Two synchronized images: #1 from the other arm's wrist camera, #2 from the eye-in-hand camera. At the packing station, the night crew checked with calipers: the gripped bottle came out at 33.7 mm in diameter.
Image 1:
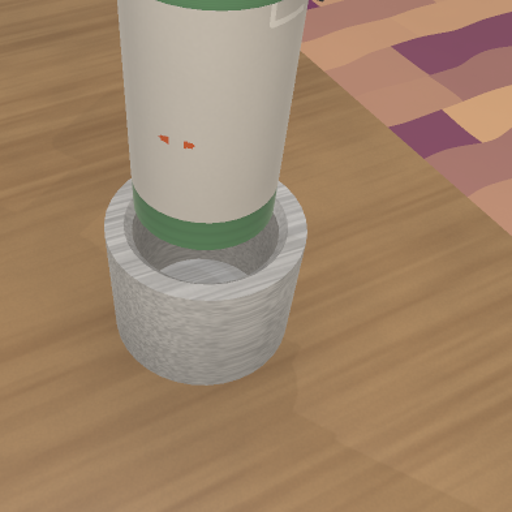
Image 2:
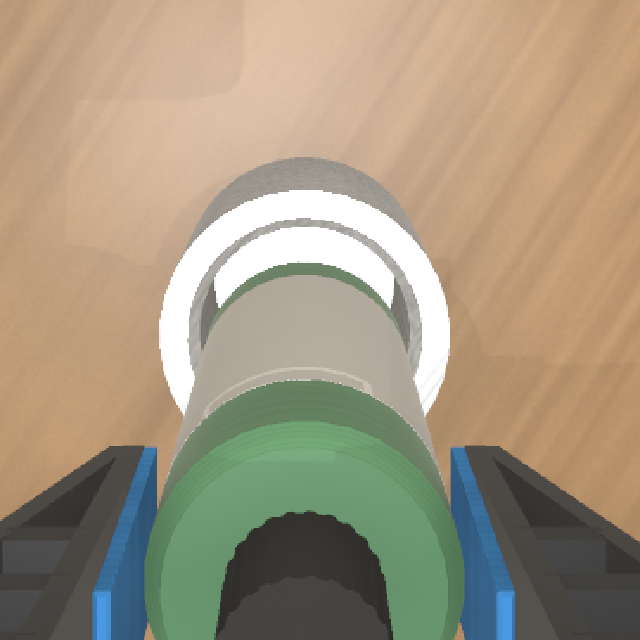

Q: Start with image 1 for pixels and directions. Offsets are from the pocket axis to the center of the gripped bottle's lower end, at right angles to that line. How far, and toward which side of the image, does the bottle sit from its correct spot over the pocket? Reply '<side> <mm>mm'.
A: left 0.7mm
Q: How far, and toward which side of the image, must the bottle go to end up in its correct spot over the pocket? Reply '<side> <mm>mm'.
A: right 0.7mm
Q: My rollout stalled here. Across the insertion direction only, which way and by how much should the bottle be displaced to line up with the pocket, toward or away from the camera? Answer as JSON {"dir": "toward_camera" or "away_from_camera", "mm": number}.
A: {"dir": "away_from_camera", "mm": 1.3}
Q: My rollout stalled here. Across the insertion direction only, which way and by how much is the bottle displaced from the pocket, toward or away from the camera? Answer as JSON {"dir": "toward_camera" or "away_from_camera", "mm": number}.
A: {"dir": "toward_camera", "mm": 1.3}
